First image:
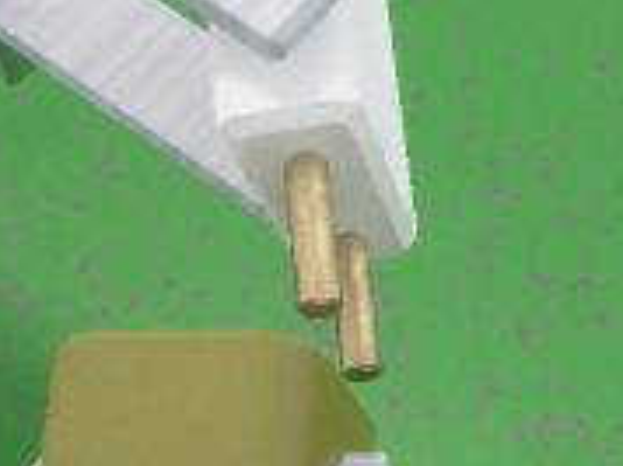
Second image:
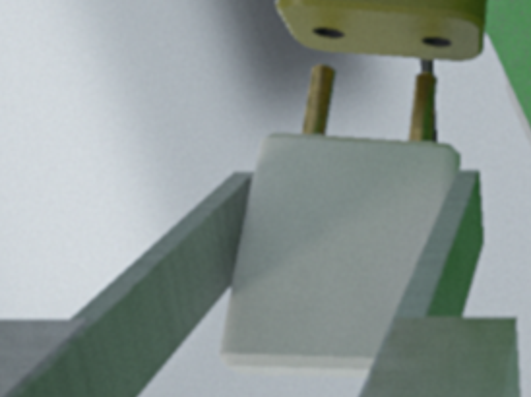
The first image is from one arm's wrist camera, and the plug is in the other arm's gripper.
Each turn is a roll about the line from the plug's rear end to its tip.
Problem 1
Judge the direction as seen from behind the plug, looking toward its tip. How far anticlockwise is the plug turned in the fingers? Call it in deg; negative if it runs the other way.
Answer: -10
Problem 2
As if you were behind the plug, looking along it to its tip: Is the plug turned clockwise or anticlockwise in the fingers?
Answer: Clockwise
